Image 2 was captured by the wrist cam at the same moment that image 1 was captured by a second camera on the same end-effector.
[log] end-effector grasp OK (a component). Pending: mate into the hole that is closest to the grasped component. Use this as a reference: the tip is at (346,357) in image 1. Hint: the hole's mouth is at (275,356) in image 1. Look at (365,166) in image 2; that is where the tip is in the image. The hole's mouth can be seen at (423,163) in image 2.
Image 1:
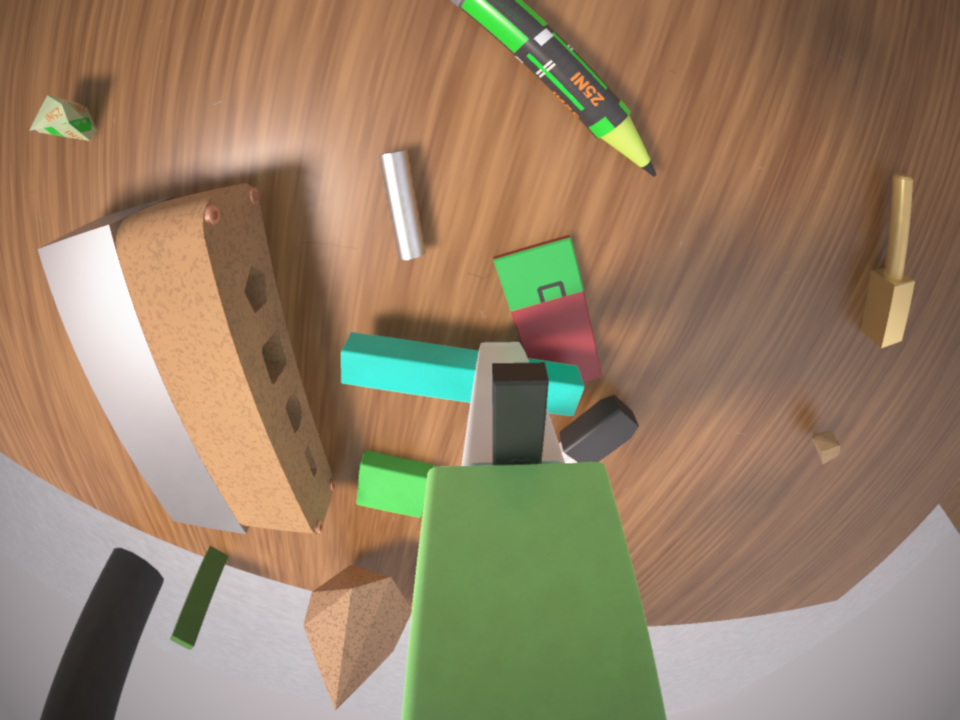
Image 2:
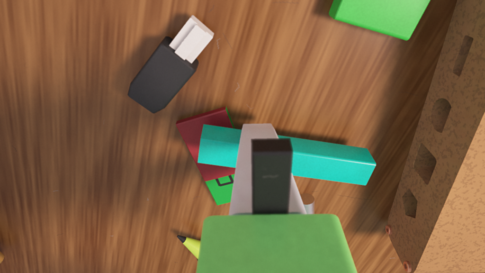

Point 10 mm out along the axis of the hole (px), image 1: (298,356)
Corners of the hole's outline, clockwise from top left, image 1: (278,327), (287,363), (272,386), (261,349)
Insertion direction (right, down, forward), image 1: [-1.00, 0.02, 0.01]
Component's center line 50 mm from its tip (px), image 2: (268,152)
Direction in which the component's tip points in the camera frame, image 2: [0.99, 0.14, 0.09]
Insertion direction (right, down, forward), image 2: [1.00, -0.02, -0.02]
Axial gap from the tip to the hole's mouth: 29.6 mm
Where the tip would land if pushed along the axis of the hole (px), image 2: (425,165)
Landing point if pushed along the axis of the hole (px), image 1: (273,358)
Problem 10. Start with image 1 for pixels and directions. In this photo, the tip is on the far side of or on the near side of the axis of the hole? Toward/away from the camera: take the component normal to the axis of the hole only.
Near side
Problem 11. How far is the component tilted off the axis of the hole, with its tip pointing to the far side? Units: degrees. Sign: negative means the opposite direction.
-6
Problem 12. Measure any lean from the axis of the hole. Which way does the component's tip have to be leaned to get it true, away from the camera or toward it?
Away
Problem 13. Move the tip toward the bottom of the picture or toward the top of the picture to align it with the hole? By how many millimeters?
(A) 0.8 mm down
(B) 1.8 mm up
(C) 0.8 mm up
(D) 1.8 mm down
C
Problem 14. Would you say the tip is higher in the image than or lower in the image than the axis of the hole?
Lower
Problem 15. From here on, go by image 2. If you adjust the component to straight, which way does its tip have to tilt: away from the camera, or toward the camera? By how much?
Toward the camera, 7 degrees
